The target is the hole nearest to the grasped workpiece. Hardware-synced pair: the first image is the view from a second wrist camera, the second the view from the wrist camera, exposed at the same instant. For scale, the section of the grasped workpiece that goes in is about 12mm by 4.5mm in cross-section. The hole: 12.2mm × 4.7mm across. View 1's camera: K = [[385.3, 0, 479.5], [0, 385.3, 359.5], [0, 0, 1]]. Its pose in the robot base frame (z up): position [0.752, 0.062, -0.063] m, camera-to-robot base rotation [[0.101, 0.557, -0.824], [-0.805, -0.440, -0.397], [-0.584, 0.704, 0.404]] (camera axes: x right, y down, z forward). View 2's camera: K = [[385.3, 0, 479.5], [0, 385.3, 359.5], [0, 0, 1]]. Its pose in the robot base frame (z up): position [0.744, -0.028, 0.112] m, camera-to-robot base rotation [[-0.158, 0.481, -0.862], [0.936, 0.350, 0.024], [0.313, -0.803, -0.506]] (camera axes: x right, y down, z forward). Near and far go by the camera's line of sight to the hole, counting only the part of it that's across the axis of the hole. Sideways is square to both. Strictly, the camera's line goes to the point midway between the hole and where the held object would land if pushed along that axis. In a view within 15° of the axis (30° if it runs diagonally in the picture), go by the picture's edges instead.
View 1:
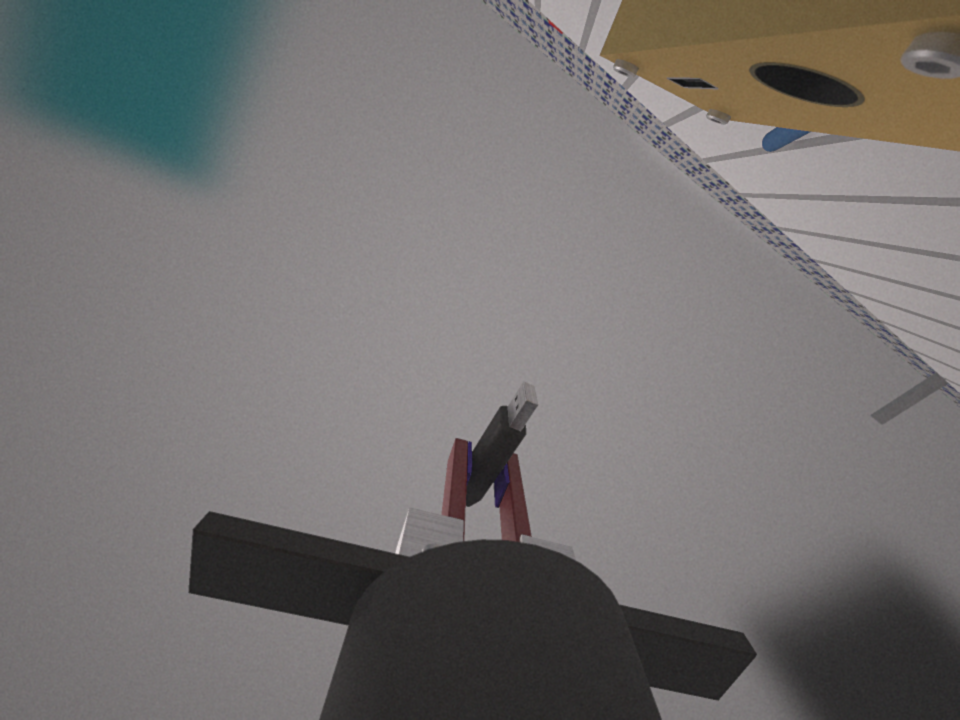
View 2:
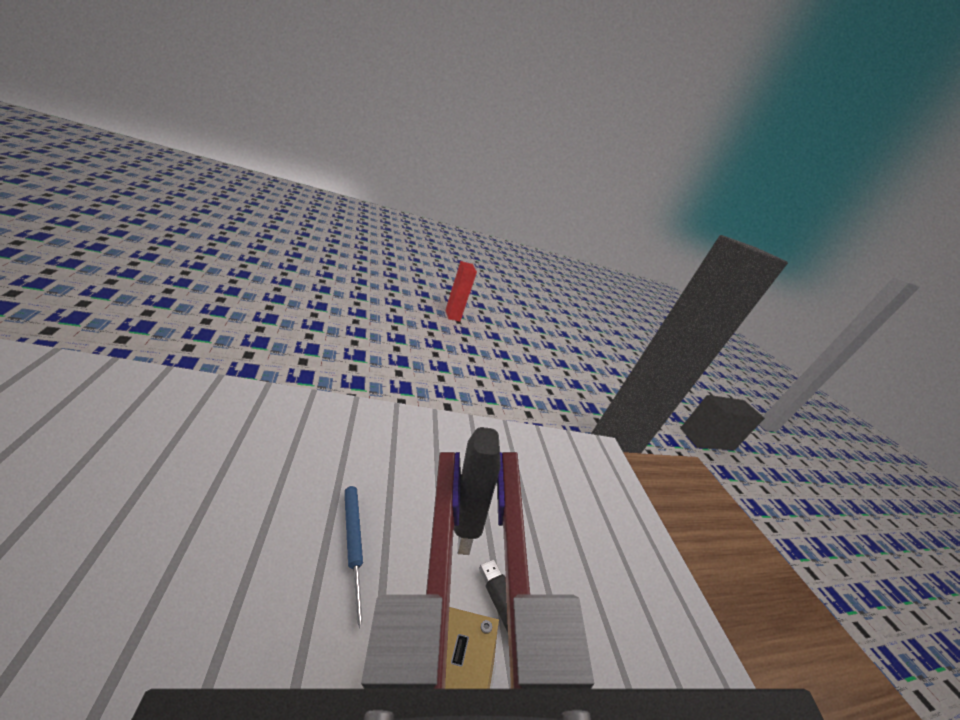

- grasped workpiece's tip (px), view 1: (530, 392)
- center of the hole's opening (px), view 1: (691, 83)
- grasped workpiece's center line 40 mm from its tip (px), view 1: (477, 474)
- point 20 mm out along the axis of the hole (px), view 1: (642, 175)
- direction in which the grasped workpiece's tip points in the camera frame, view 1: [0.44, -0.80, -0.41]
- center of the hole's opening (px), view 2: (460, 649)
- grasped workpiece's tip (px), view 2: (464, 539)
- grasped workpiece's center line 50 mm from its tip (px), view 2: (485, 444)
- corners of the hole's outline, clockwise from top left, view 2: (458, 635), (467, 637), (461, 665), (451, 662)
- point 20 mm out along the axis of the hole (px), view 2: (460, 627)
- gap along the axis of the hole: 88.7 mm
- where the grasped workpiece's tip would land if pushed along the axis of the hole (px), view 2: (460, 661)
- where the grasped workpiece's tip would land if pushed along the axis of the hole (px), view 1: (698, 80)

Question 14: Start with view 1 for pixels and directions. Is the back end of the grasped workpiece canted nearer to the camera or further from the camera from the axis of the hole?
nearer

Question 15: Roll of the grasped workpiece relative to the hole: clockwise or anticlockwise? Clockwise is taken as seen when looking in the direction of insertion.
anticlockwise

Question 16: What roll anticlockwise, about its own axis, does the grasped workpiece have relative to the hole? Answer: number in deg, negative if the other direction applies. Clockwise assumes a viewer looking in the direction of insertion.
+13

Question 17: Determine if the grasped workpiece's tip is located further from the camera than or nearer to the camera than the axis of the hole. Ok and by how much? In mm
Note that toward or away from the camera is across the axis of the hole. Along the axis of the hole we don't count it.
nearer, 4.8 mm

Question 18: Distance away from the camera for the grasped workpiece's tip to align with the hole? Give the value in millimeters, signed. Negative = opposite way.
+4.8

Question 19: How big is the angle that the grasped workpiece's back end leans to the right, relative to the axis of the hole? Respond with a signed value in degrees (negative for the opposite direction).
-4

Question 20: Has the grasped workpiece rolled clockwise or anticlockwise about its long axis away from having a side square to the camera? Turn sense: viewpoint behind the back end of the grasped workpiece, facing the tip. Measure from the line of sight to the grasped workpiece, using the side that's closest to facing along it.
clockwise

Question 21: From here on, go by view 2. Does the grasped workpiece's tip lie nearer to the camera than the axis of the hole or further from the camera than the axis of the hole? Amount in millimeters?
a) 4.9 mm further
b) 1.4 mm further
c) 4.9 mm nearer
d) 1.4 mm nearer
c
